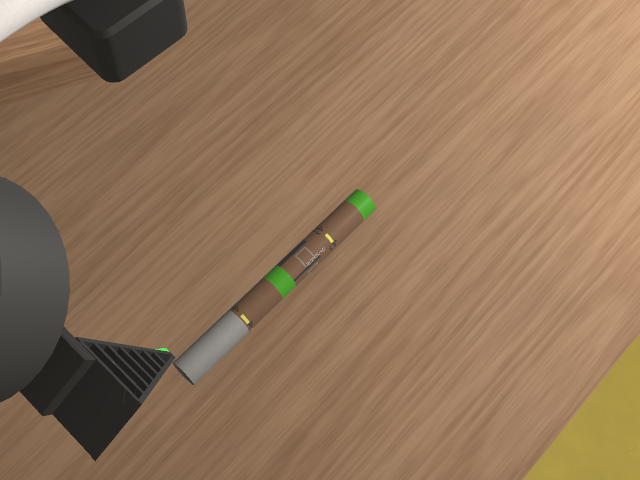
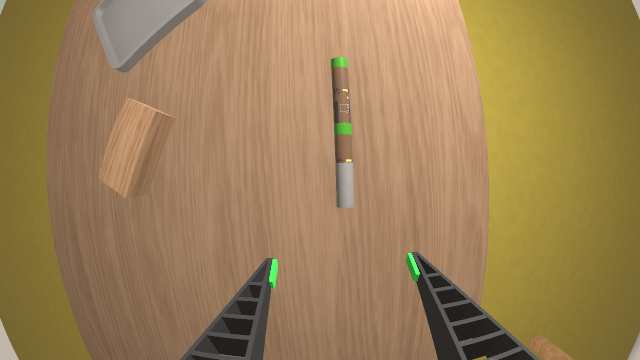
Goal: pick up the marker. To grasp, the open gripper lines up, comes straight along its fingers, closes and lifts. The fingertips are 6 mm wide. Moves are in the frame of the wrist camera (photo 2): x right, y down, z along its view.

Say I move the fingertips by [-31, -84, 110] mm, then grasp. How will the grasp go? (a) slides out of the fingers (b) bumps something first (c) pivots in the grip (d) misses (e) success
b

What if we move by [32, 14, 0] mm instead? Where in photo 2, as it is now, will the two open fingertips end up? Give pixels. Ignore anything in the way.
[340, 287] and [456, 275]

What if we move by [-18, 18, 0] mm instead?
[246, 293] and [372, 291]

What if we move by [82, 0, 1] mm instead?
[432, 257] and [521, 242]

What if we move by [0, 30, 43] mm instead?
[288, 284] and [384, 280]

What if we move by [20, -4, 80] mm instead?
[318, 226] and [398, 223]

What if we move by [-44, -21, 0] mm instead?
[195, 218] and [320, 218]

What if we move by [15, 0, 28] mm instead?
[309, 248] and [414, 242]
